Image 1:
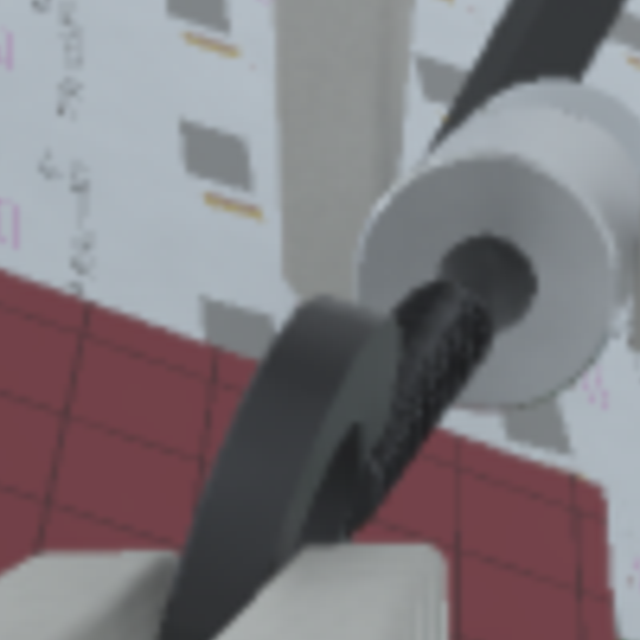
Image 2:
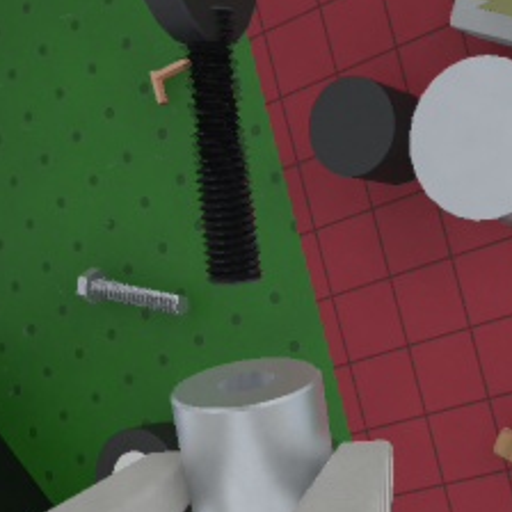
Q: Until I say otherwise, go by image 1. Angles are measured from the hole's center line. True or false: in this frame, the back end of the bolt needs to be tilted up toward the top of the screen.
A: True
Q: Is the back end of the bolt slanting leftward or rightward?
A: It slants leftward.
